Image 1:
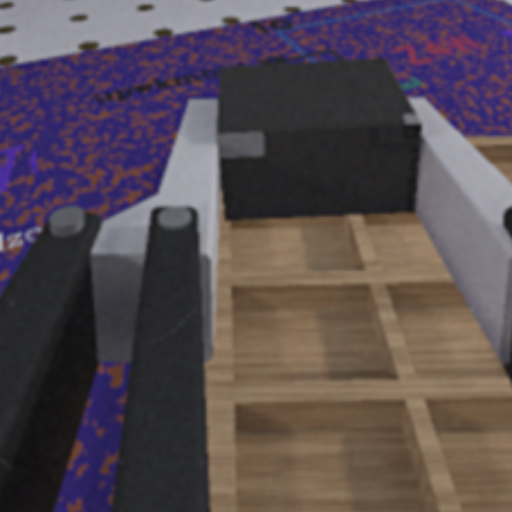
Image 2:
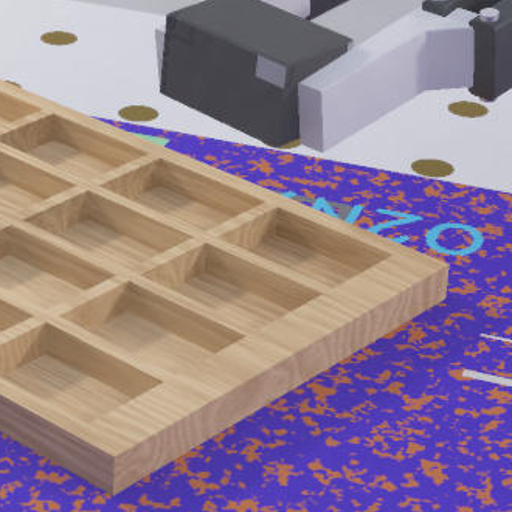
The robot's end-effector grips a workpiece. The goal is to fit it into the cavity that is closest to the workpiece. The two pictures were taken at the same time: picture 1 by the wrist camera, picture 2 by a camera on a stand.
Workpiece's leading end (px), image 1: (310, 176)
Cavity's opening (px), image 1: (307, 328)
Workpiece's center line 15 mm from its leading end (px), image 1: (309, 120)
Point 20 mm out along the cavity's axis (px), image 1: (310, 271)
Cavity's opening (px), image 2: (230, 284)
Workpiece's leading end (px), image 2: (250, 107)
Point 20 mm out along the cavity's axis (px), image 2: (234, 216)
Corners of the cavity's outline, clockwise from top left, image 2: (140, 275), (206, 242), (322, 294), (257, 330)
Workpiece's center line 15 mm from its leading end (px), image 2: (256, 53)
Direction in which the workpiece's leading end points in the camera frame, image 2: [-0.06, 0.88, 0.47]
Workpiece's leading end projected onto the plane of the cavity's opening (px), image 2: (239, 284)
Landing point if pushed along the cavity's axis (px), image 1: (303, 334)
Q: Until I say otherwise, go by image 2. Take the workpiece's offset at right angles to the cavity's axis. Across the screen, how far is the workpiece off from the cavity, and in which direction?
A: 2 mm to the right
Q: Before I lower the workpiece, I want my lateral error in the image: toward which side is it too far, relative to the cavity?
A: The right.
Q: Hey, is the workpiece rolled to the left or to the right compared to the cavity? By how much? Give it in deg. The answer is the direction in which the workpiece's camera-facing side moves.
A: 1° left
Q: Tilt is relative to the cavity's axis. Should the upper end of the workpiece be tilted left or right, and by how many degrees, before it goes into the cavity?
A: Left, 3 degrees
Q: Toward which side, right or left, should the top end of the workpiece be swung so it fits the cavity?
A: left
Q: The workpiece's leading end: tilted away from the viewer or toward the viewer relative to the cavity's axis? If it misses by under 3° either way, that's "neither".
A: neither
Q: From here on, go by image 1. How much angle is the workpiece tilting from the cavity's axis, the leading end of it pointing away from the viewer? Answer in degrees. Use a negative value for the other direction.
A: 1
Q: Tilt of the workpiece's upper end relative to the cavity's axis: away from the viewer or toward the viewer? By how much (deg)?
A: 1° toward
